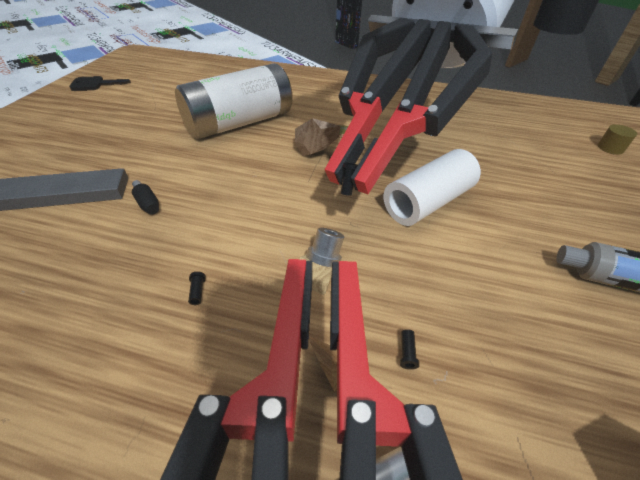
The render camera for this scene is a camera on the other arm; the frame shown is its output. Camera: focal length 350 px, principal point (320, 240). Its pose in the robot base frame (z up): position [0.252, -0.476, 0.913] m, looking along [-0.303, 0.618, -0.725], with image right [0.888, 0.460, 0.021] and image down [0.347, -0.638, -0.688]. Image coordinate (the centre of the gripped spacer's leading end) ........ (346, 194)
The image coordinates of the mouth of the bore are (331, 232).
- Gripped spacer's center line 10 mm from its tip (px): (349, 175)
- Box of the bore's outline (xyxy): [324, 229, 337, 234]
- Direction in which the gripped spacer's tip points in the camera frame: [-0.15, 0.93, 0.33]
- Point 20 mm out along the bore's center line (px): (341, 197)
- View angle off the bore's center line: 77°
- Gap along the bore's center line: 22 mm
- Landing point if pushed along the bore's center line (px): (334, 231)
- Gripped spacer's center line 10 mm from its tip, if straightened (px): (351, 176)
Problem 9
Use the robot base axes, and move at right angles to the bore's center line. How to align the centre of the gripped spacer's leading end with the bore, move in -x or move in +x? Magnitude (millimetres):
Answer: -x, 1 mm
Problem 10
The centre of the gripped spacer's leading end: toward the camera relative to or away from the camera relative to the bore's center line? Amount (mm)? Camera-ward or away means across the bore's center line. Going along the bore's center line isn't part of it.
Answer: Can't tell exactly from this view: probably between 4 mm toward and 7 mm away. A closer look or another angle would help.
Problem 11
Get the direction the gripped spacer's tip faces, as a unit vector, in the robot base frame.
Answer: [0.09, -0.46, -0.89]
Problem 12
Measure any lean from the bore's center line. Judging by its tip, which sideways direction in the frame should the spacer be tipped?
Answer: Left
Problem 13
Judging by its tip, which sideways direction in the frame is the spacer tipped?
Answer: Right
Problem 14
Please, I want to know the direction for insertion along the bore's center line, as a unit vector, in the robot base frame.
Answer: [0.00, -0.56, -0.83]
